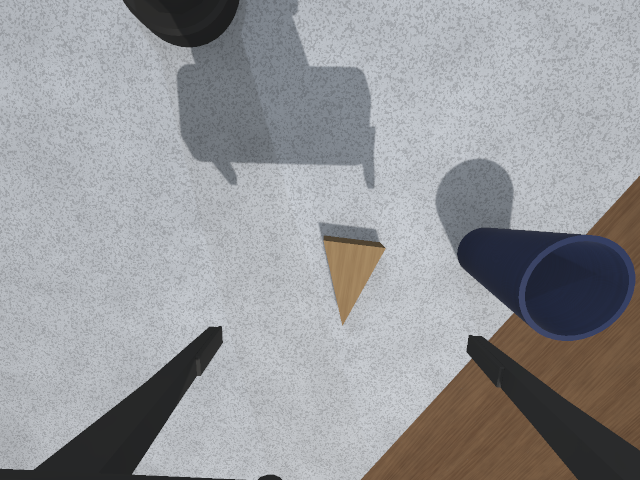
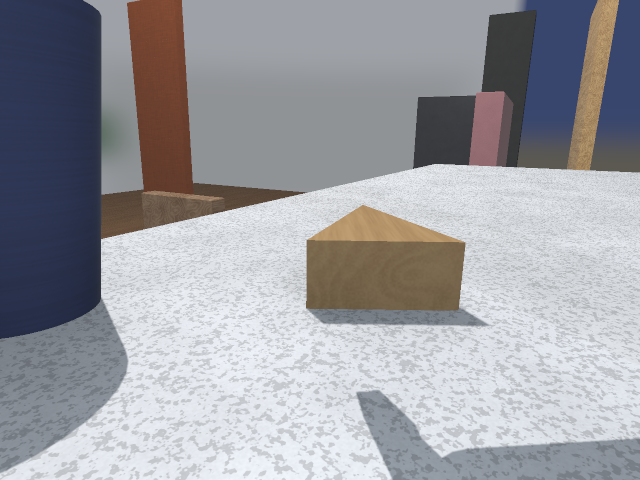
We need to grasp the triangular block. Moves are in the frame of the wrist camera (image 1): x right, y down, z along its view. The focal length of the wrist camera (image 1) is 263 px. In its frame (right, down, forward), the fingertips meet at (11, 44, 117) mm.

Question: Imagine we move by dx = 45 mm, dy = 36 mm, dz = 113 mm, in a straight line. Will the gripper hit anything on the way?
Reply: No.

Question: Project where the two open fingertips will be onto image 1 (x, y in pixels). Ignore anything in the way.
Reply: (321, 329) and (445, 334)

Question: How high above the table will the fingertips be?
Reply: 29 mm
